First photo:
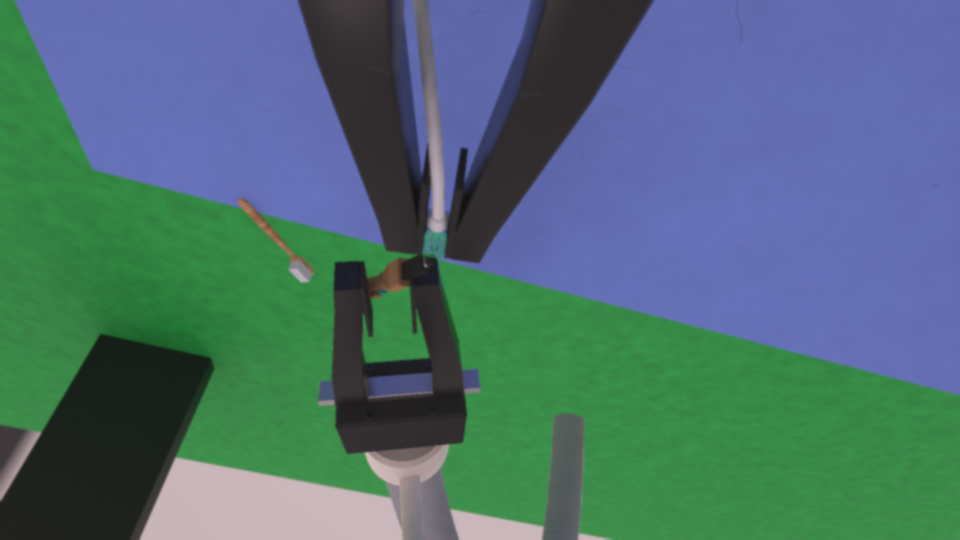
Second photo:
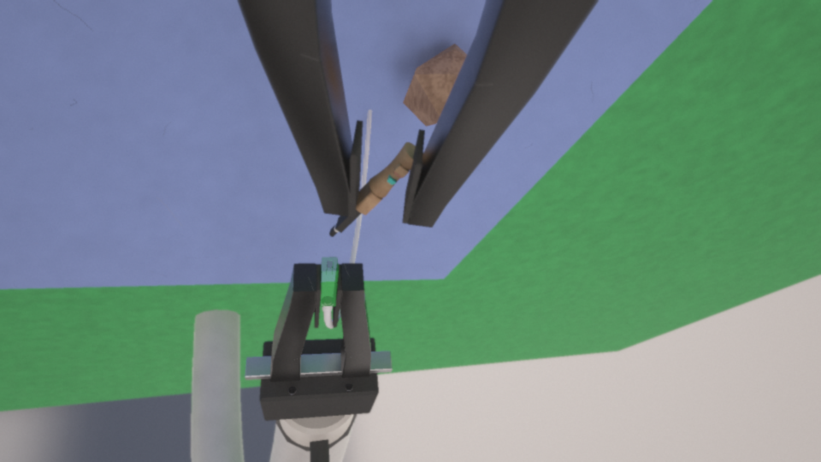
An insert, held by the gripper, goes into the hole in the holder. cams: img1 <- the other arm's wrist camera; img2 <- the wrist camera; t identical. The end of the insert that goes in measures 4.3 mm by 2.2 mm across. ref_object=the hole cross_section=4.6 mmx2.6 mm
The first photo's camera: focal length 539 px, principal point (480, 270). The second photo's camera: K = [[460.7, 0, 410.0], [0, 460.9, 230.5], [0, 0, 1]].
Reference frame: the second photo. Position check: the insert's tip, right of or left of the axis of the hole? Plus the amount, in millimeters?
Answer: 0.0 mm
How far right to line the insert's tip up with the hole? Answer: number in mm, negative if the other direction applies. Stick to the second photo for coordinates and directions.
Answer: 0.0
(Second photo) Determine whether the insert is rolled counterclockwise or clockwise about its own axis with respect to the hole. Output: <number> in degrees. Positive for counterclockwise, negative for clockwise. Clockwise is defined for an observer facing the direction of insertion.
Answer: -11
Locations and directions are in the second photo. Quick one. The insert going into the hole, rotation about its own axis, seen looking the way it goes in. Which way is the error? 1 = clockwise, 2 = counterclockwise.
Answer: 1
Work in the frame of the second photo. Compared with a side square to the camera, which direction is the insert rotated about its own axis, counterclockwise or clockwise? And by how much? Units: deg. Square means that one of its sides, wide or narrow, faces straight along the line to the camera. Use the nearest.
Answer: Hard to tell from this view: somewhere between 1° clockwise and 32° counterclockwise. I'd look again from closer, or from another side.
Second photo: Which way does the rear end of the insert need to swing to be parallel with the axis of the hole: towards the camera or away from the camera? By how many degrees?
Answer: 5° away
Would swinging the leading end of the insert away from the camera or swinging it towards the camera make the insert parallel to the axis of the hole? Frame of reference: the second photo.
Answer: towards
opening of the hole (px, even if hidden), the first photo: (434, 245)
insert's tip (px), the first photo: (432, 258)
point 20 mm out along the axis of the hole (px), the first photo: (432, 259)
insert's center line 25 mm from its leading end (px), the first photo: (398, 274)
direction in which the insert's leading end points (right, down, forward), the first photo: [0.62, -0.24, -0.75]
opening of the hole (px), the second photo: (329, 264)
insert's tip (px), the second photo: (331, 233)
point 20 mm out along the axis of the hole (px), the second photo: (332, 228)
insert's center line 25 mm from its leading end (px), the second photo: (369, 196)
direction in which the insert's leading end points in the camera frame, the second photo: [-0.65, 0.56, 0.52]
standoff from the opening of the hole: 17.6 mm
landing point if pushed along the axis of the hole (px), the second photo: (329, 264)
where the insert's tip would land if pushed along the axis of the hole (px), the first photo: (434, 245)
